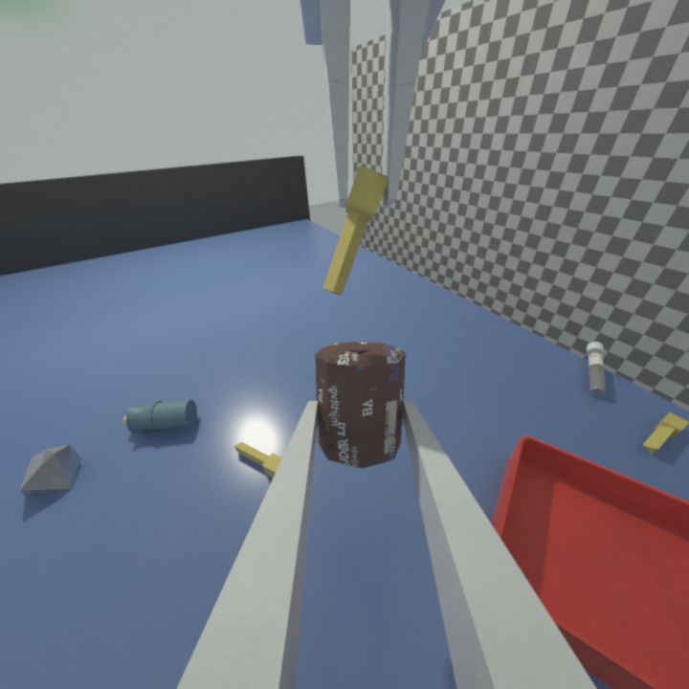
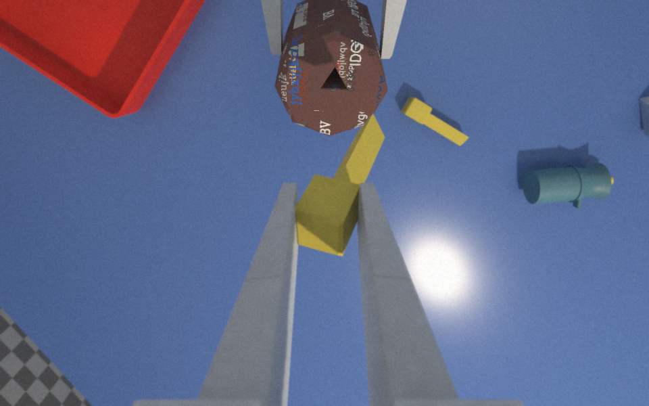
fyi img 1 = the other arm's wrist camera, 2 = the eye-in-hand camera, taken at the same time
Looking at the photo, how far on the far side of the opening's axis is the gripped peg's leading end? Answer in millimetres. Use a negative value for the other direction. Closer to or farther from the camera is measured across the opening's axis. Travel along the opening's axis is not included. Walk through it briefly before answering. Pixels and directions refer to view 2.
View 2: tip at (372, 126), opening at (334, 81)
View 1: tip at (332, 292), opening at (359, 351)
Let g be the gap along the axis, d the offset away from view 2's camera, and s the offset to the right in view 2
s ≈ 12.6 mm
In view 2 it looks 15.3 mm out along the axis: 0.46 g + 0.89 d - 0.07 s = 15.3
In view 1 it looks 27.5 mm out along the axis: 0.97 g + 0.23 d - 0.05 s = 27.5
Solving: g = 28.1 mm, d = 3.6 mm
So: 3.6
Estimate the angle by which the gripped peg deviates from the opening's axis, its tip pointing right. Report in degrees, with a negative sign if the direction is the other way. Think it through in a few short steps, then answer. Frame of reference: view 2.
Tip at (372, 126)
50 mm back along its center line: (322, 226)
If it were straight, that would be at (386, 232)
The difference has a component of 64.0 px left
At about 3.81 px/mm, that's 64.0 / 3.81 = 16.8 mm
Its rear end leans asin(16.8 / 50) = 20° that way, so its tip points right
So: 20
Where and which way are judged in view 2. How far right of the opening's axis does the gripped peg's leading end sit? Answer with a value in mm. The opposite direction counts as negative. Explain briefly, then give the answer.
Tip at (372, 126), opening at (334, 81)
Gap along the axis ≈ 28.1 mm
Pushed straight in, it lands at (366, 87)
Its miss has a component of 32.1 px right
Scale that way ≈ 2.55 px/mm
Offset = 32.1 / 2.55 = 12.6 mm
So: 12.6
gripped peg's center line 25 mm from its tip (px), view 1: (350, 240)
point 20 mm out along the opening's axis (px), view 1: (359, 310)
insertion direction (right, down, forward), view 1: [0.00, 0.97, 0.22]
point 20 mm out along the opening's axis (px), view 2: (334, 108)
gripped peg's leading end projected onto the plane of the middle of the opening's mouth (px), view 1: (332, 350)
